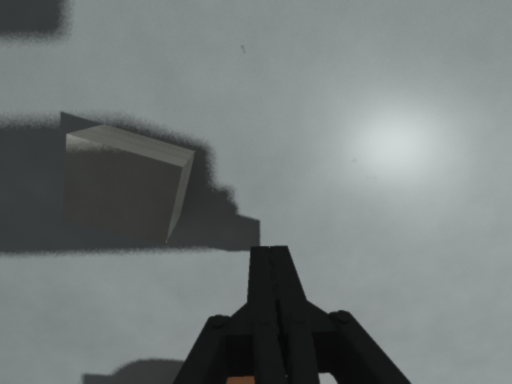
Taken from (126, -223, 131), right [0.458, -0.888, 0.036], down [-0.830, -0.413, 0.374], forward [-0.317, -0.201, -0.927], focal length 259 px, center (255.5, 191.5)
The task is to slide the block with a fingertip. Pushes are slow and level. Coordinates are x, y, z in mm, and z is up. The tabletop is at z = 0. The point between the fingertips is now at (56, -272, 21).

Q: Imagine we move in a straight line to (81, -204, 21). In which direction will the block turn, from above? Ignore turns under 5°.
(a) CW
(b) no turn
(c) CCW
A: c
